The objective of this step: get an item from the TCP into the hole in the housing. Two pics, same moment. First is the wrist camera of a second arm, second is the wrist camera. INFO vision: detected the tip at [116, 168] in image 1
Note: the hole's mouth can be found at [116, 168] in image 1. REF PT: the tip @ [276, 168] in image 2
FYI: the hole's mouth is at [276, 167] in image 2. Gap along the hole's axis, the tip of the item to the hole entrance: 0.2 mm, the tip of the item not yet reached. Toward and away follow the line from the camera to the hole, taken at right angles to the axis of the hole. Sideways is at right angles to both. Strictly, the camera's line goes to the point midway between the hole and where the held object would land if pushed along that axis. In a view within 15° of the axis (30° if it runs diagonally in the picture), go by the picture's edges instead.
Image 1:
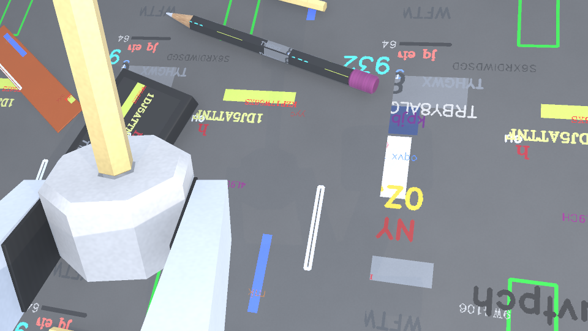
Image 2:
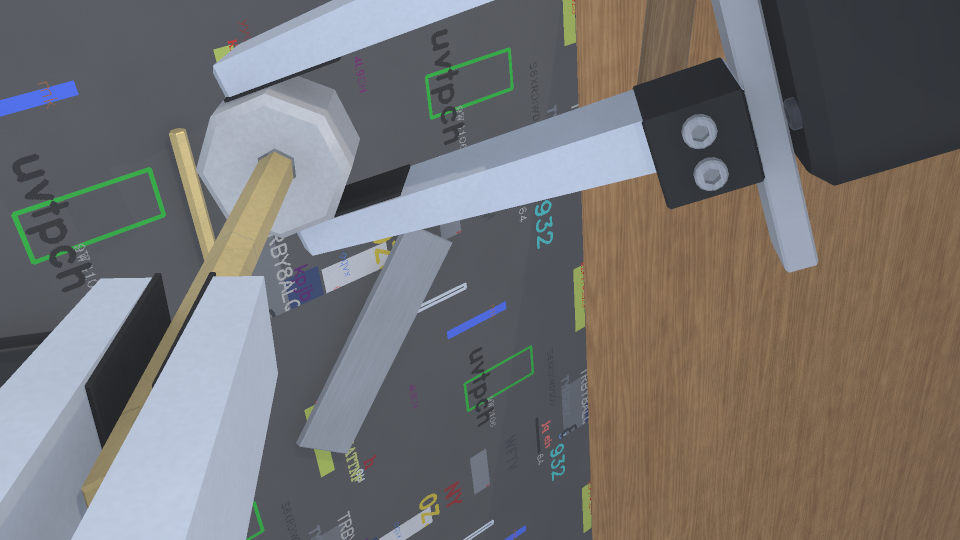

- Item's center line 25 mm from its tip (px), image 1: [82, 29]
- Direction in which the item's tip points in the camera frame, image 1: [0.03, 0.85, 0.53]
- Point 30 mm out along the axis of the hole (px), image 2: [238, 248]
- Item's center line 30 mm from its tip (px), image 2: [237, 249]
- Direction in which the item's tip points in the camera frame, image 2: [-0.03, -0.48, 0.88]
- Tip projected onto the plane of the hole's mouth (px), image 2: [276, 167]
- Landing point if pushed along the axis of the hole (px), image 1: [116, 168]
